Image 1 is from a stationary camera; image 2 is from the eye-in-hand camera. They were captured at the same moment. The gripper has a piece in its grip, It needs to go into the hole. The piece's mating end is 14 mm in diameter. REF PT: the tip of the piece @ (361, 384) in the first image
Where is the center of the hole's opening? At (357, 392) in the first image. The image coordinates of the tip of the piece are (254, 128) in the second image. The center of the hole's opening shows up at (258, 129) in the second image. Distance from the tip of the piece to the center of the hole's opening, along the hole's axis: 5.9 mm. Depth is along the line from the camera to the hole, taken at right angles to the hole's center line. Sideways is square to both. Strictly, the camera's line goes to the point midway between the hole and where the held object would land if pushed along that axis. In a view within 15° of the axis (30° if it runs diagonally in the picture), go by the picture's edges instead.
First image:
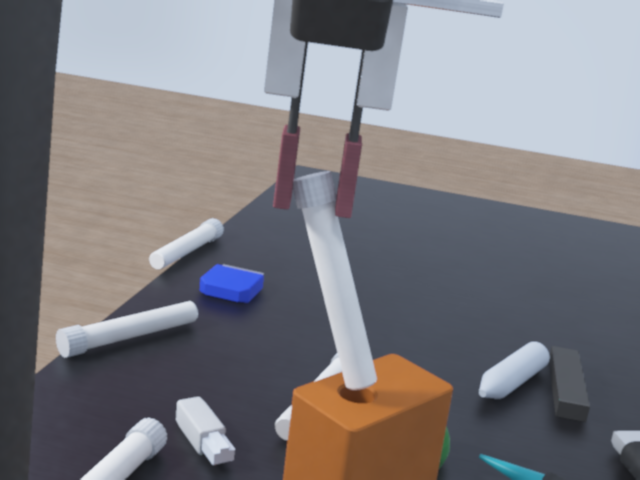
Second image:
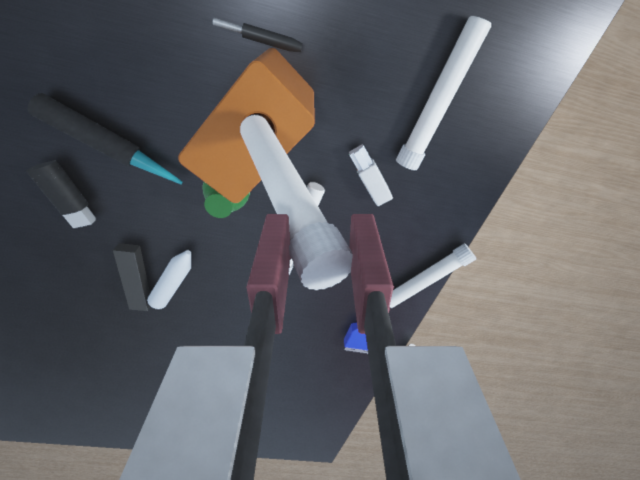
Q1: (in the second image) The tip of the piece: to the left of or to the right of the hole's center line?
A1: left
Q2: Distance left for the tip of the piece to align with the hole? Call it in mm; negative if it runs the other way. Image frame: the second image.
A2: -2.2
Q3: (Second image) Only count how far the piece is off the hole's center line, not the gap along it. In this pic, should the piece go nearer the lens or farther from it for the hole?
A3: Farther
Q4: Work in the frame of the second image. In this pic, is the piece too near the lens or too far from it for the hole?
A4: Too near
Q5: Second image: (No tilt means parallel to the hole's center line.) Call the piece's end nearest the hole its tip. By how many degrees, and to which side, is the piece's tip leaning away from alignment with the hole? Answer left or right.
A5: 23 degrees, left
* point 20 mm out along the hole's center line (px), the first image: (363, 352)
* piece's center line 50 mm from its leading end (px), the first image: (335, 276)
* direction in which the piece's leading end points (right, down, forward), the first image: [0.24, 0.96, 0.14]
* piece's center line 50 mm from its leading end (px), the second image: (284, 185)
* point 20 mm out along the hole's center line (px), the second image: (252, 143)
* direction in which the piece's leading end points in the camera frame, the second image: [-0.37, -0.67, 0.64]
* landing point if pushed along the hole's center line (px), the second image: (255, 125)
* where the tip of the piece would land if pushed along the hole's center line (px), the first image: (360, 395)
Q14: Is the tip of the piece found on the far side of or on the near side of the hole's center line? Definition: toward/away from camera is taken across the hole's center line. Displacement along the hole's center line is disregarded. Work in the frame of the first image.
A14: near side
